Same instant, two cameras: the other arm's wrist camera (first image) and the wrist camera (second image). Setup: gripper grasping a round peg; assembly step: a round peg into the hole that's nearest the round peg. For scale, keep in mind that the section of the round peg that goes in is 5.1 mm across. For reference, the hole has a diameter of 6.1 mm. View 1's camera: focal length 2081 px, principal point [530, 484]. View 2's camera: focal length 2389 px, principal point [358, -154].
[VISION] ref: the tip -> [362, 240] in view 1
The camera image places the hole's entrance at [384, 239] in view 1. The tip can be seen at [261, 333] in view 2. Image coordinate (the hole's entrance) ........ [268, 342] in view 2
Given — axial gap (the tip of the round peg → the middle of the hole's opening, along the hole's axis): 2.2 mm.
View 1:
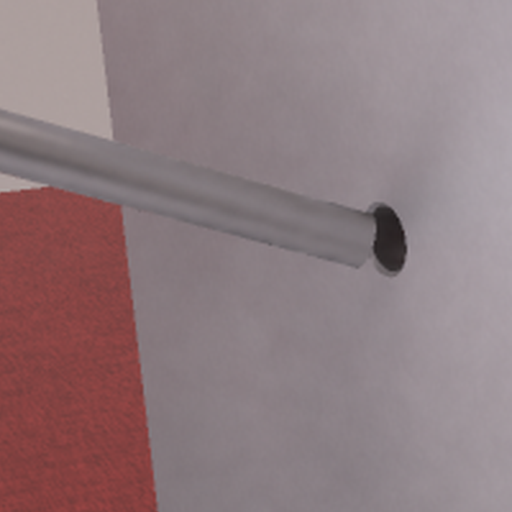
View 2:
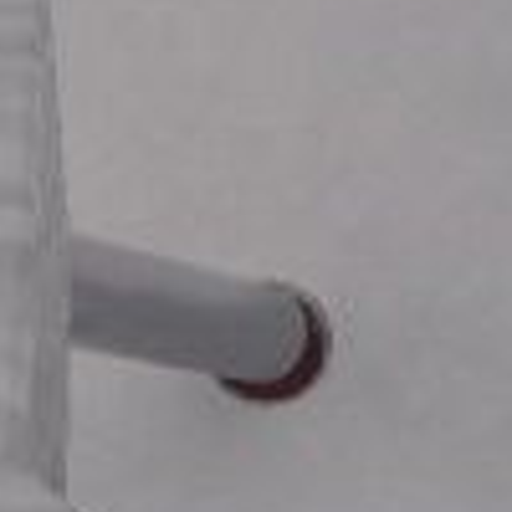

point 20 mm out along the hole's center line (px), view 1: [193, 281]
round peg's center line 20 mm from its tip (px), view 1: [156, 183]
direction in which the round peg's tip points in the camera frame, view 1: [0.85, 0.19, 0.49]
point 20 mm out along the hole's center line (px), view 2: [254, 202]
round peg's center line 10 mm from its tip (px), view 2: [175, 313]
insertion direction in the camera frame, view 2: [0.00, 0.50, 0.86]
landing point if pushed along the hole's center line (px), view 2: [262, 346]
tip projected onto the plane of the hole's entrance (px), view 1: [382, 236]
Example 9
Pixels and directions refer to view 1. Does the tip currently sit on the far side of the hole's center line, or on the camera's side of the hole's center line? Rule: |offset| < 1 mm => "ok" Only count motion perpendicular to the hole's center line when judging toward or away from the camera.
ok
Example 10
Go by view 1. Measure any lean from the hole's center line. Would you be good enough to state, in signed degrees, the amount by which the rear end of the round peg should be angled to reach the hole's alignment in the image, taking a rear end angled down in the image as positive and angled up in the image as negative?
+25°
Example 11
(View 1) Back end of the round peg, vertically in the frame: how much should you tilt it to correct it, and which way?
25°, down
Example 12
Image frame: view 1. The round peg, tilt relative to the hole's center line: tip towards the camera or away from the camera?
towards
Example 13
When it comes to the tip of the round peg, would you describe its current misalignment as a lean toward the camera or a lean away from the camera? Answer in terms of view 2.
Away
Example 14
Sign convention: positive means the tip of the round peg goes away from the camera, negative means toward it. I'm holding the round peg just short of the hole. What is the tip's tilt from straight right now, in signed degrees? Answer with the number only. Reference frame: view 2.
10
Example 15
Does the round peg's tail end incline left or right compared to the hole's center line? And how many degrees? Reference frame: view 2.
24° left
